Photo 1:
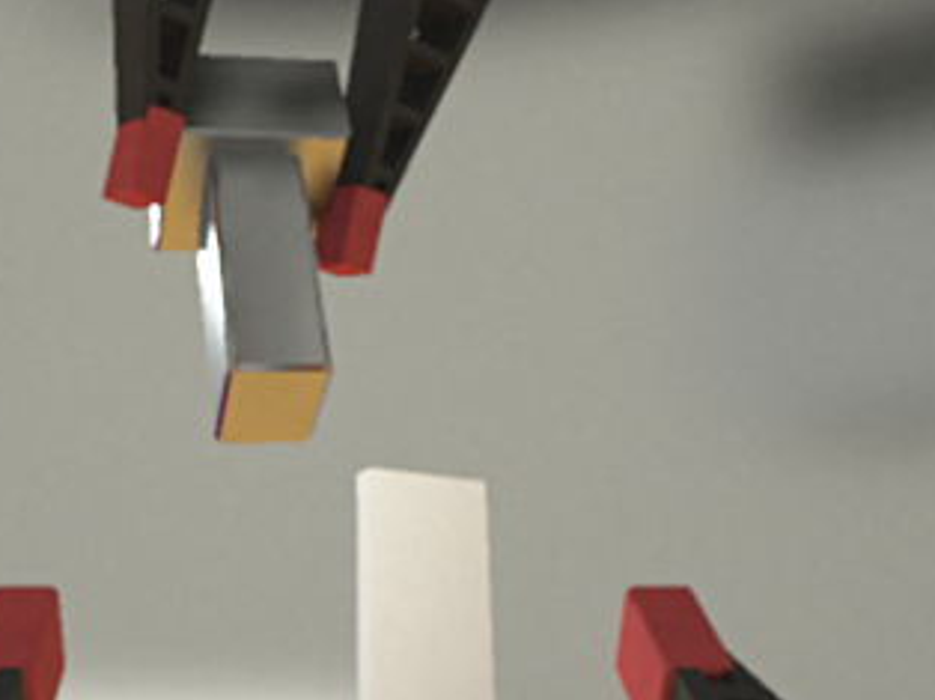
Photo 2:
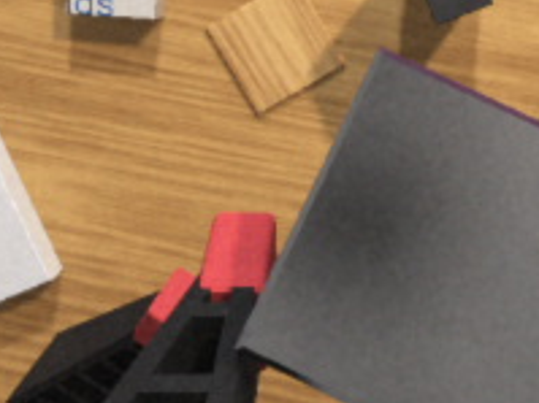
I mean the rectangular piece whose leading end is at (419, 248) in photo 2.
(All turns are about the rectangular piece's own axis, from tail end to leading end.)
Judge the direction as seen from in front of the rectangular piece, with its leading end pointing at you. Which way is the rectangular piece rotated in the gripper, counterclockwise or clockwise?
Counterclockwise

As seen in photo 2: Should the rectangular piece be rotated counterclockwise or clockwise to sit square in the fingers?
Counterclockwise

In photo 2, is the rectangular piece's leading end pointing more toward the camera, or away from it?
Away

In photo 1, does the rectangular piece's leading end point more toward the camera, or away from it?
Toward

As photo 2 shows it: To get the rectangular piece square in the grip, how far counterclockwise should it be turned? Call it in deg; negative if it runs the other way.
25

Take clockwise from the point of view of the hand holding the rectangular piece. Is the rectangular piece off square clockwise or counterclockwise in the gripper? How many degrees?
Clockwise, 25 degrees
